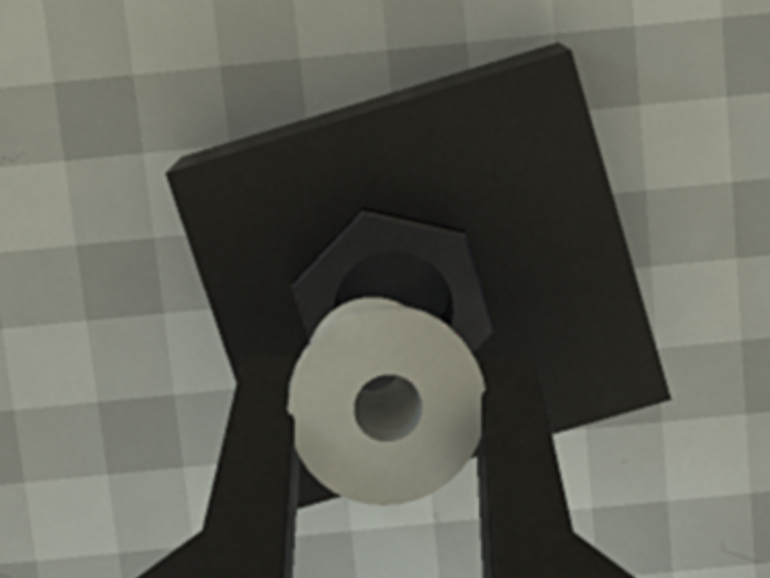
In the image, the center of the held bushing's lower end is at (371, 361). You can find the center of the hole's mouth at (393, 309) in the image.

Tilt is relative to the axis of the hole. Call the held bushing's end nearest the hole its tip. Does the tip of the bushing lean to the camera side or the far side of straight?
It leans to the far side, by 4°.
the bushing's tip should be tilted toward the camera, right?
yes
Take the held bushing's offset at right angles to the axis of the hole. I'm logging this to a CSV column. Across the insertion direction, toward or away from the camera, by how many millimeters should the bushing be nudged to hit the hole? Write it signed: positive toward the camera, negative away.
-2.9
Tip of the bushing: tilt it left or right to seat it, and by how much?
Right by 6°
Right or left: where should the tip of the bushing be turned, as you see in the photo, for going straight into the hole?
right
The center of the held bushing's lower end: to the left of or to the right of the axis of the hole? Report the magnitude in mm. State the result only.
left, 2.6 mm
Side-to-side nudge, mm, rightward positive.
2.6 mm
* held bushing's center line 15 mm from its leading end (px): (385, 401)
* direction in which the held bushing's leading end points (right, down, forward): [-0.12, -0.07, 0.99]
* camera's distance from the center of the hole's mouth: 16.7 cm
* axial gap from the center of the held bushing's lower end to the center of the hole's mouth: 29.3 mm
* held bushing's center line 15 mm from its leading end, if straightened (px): (368, 412)
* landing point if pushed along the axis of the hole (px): (374, 288)
